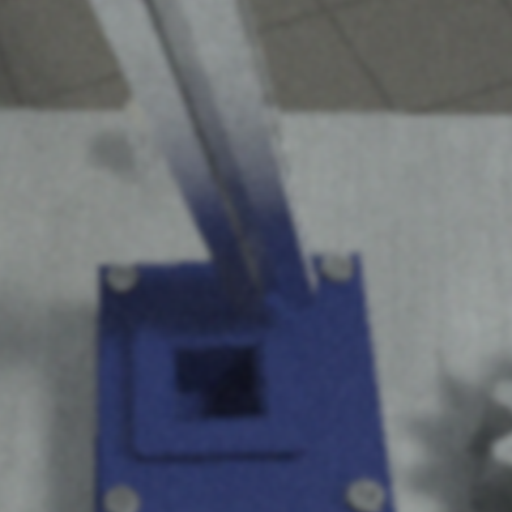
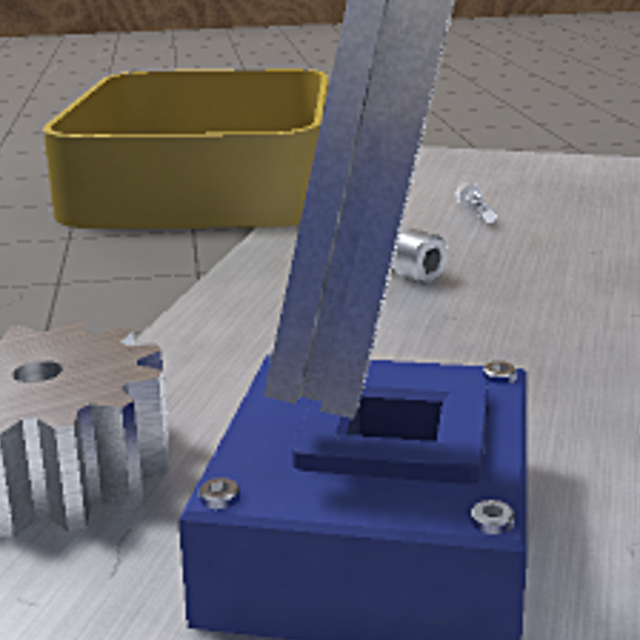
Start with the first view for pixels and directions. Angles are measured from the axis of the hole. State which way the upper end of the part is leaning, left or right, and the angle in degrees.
Left, 10.6 degrees

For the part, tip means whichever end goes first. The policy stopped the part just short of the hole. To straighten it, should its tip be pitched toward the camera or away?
Its tip should be pitched toward the camera.

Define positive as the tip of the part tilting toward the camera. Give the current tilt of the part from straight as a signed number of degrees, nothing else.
-11.5

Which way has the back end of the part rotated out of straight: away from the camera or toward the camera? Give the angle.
Toward the camera, 11.5°

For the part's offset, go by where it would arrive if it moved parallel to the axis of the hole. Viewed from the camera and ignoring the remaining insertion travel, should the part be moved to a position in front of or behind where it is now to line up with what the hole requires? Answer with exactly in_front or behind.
in_front

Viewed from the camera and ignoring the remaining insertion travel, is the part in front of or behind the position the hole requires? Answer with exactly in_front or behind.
behind

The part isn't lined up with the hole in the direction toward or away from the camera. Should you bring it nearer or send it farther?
Nearer

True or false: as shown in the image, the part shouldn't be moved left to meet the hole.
False

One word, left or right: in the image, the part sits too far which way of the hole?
right

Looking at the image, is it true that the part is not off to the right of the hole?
No
